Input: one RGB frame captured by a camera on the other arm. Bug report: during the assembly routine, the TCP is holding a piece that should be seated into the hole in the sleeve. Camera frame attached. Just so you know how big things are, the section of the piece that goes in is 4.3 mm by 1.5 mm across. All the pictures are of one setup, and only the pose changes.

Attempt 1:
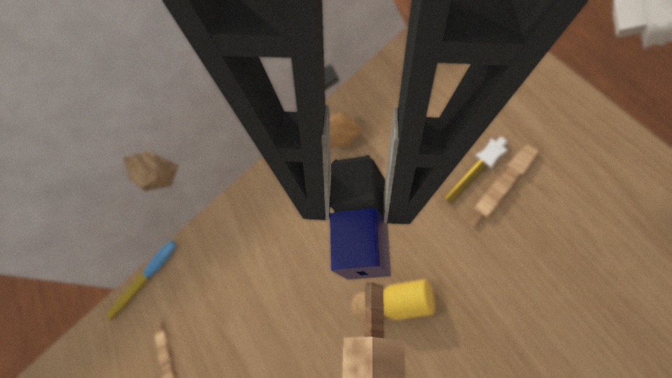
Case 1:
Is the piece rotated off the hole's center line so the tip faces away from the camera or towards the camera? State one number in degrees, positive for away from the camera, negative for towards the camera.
2
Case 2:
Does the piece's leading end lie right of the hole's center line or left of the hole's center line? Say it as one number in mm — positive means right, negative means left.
2.4
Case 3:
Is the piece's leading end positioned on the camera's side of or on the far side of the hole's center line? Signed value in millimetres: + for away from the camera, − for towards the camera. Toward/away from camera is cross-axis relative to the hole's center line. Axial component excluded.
-1.0
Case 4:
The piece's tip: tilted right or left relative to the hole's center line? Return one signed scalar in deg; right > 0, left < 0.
3
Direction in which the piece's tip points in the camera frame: [0.03, -0.93, 0.38]

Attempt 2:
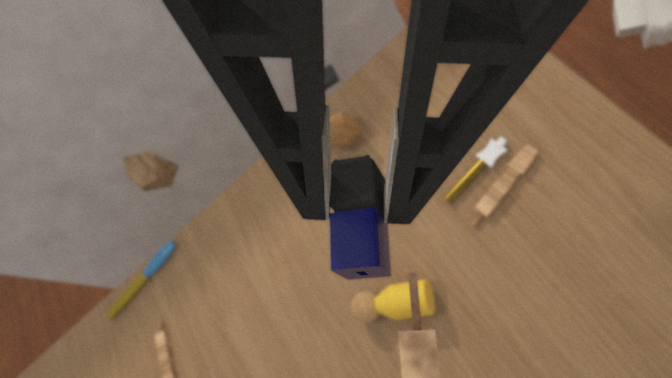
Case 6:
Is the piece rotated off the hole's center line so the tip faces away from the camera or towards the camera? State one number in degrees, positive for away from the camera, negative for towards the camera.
-3
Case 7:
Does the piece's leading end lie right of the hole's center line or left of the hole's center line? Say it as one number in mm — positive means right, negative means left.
10.1
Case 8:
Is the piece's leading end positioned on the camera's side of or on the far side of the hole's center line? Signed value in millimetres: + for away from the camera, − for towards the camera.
-1.9
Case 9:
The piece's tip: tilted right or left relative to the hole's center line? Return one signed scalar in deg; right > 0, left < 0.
-1
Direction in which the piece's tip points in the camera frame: [-0.04, -0.96, 0.29]

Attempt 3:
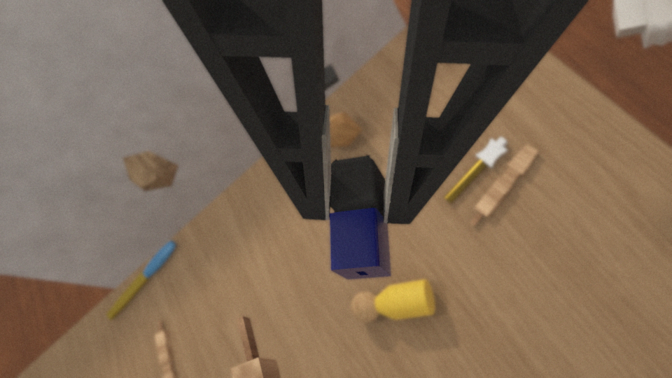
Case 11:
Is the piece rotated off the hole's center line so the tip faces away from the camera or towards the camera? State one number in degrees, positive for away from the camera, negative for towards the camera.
8
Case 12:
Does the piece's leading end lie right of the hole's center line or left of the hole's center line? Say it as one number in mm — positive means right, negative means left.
-26.0
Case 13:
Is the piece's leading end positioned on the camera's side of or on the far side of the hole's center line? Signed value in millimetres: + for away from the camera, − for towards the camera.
19.6
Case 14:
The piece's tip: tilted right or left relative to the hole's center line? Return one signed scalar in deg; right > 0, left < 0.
-16
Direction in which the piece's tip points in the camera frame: [-0.32, -0.85, 0.43]

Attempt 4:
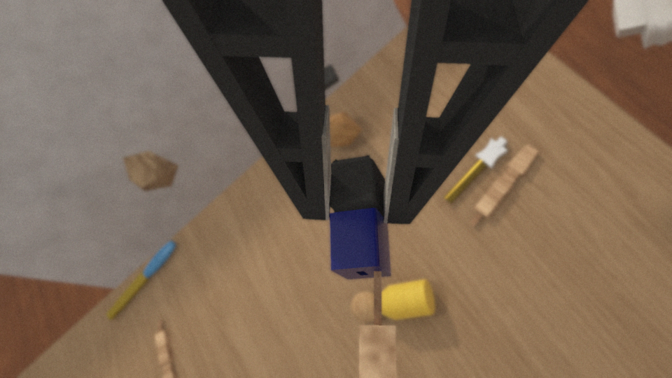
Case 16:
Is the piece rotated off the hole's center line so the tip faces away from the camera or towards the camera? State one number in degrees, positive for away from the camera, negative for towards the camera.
1
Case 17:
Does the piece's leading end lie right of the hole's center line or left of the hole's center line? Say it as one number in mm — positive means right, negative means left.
3.1
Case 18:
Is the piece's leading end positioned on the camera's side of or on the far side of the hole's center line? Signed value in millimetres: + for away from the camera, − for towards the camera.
-0.6
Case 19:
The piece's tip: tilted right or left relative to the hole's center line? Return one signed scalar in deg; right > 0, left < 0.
3
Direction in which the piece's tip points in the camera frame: [0.03, -0.93, 0.37]

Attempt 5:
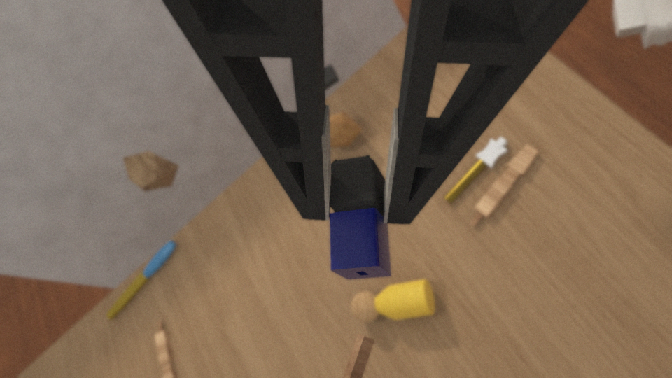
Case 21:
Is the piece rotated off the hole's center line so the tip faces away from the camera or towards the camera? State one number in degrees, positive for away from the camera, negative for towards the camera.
-2
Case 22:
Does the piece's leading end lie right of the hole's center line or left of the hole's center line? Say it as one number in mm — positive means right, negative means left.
0.3
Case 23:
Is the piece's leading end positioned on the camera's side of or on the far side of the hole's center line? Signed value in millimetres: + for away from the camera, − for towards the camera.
1.2
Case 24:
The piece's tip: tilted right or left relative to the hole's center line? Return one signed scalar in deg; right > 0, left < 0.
22
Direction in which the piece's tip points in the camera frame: [0.35, -0.89, 0.27]

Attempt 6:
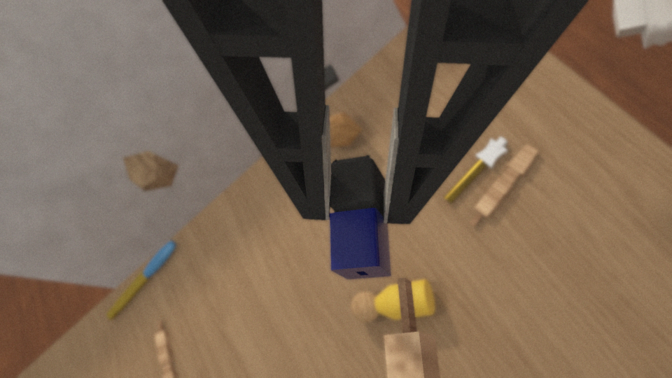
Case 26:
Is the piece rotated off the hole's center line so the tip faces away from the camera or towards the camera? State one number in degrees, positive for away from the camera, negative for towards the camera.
3
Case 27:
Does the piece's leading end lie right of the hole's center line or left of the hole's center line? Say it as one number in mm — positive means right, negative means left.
8.4
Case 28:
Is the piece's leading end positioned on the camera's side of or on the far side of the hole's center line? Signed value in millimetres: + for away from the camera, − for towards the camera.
-1.7
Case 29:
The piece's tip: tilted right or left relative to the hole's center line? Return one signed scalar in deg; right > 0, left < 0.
-2
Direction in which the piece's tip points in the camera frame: [-0.05, -0.91, 0.40]

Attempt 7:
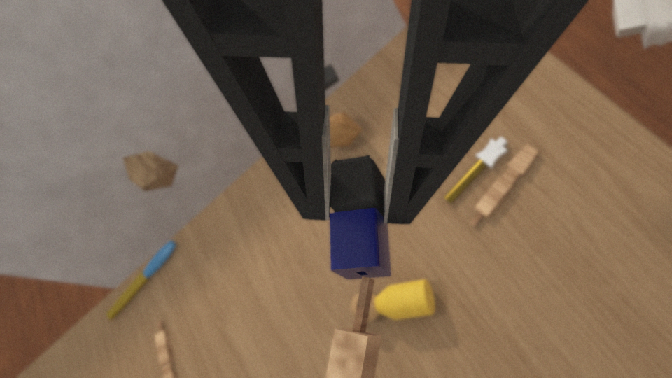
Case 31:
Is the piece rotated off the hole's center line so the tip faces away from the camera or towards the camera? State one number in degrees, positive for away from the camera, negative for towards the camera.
-8
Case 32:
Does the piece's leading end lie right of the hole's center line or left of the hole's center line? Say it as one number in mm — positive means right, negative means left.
1.2
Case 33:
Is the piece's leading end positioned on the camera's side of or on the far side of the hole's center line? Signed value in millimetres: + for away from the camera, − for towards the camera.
-0.8
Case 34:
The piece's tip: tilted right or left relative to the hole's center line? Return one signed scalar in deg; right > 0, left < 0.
13
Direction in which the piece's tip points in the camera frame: [0.19, -0.96, 0.20]

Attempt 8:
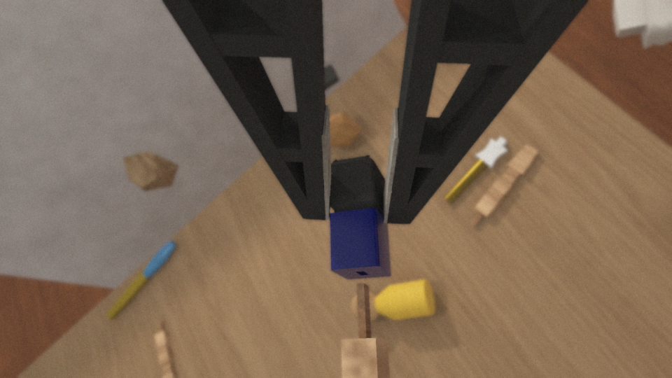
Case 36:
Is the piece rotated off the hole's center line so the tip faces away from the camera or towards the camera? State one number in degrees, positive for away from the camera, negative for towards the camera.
0
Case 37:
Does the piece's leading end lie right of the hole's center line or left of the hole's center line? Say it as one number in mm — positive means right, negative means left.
0.0
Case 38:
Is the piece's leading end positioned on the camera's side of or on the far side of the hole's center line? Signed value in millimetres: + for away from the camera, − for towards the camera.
0.0
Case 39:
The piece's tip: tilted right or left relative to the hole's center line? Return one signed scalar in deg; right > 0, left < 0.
0
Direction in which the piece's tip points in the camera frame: [-0.03, -0.94, 0.35]
